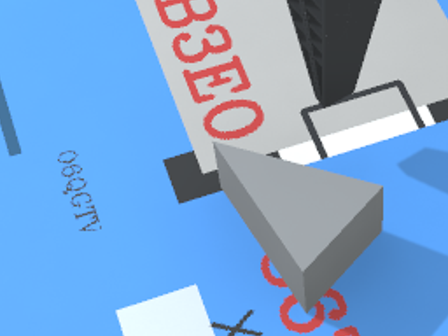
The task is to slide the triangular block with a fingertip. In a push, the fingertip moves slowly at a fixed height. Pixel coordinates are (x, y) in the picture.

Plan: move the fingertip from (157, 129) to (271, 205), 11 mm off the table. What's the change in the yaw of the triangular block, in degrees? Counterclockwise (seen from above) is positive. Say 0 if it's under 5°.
0

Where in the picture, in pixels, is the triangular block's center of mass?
(300, 221)

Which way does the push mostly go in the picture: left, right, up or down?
right
